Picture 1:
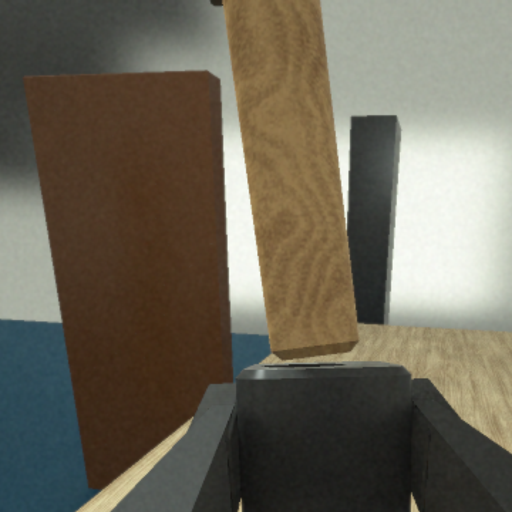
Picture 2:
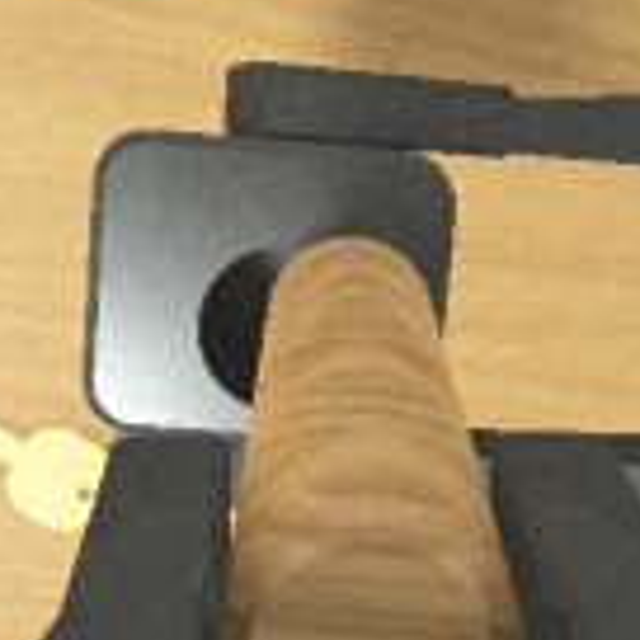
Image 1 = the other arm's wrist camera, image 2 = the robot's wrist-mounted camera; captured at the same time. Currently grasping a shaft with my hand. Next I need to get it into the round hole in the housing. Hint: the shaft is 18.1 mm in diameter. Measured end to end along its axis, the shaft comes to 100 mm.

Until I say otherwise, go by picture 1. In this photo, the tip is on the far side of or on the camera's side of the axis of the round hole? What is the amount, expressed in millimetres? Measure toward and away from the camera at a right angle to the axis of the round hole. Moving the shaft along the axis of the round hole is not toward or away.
7.6 mm to the camera's side

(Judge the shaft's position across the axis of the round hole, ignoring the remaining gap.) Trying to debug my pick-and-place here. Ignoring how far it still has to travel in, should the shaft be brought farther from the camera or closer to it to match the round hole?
Farther

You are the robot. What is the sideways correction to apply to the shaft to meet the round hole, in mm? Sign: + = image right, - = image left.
-2.8 mm

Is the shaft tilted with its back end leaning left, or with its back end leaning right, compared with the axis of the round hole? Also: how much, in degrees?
6° left

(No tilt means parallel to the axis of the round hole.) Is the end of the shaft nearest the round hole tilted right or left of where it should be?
right
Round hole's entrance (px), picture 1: [303, 365]
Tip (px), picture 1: [316, 356]
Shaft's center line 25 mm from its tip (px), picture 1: [300, 229]
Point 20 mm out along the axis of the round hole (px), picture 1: [301, 271]
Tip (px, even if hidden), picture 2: [349, 315]
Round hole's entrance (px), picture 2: [279, 330]
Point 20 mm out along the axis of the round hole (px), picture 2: [278, 351]
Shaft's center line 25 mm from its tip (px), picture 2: [352, 365]
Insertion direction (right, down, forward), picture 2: [-0.03, -0.25, 0.97]
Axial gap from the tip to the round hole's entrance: 2.1 mm
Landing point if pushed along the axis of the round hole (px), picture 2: [348, 313]
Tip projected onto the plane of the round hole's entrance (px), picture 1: [316, 366]

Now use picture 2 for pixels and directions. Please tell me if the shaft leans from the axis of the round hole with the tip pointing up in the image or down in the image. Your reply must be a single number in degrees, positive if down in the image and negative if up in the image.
-6

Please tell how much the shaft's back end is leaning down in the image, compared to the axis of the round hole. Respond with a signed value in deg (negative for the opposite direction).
6
